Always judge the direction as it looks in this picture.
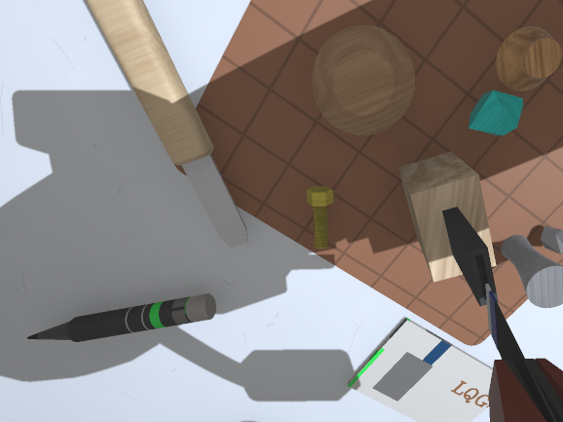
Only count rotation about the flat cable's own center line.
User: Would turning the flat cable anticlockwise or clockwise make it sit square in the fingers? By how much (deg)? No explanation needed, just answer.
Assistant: clockwise, 9°
